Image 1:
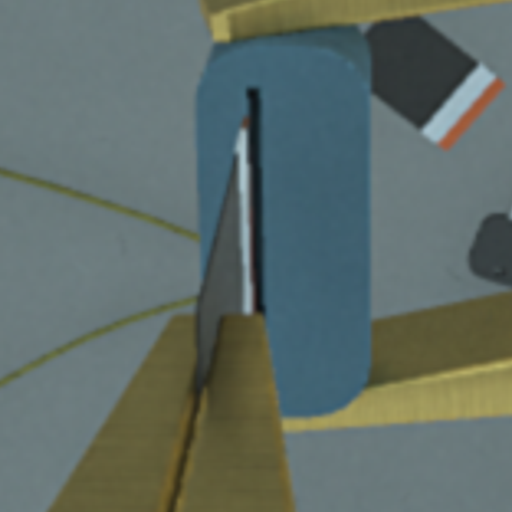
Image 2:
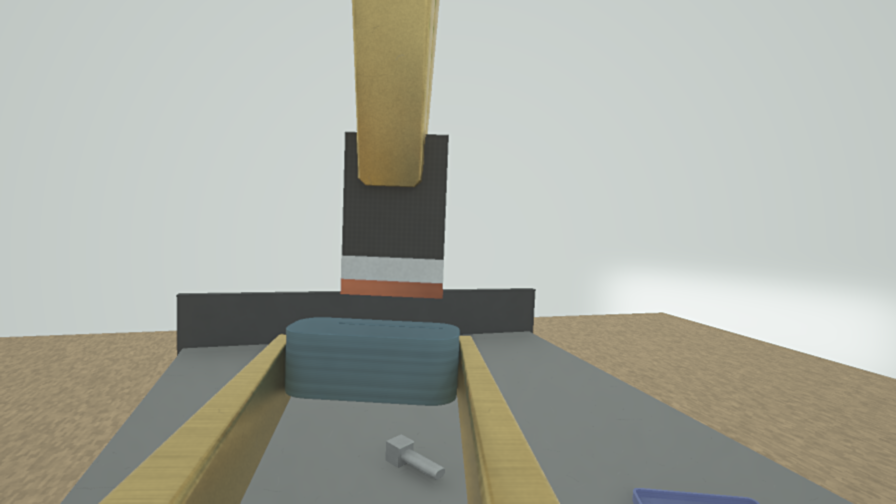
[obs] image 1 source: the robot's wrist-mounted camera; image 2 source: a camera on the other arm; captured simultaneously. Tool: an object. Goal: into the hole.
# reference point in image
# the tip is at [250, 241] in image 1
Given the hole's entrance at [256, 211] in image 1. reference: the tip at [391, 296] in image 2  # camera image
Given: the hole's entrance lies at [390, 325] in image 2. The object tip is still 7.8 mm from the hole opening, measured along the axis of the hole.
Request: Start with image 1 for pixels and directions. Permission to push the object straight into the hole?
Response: Yes. It's lined up and straight, so push it straight in.
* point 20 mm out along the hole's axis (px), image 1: [239, 295]
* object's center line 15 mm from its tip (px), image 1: [236, 309]
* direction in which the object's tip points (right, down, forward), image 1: [-0.04, -0.31, 0.95]
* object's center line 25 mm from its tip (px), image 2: [394, 199]
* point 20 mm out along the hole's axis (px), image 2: [392, 249]
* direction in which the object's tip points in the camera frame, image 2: [-0.04, 1.00, 0.06]
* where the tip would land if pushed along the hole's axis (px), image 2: [390, 325]
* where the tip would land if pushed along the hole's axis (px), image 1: [256, 211]
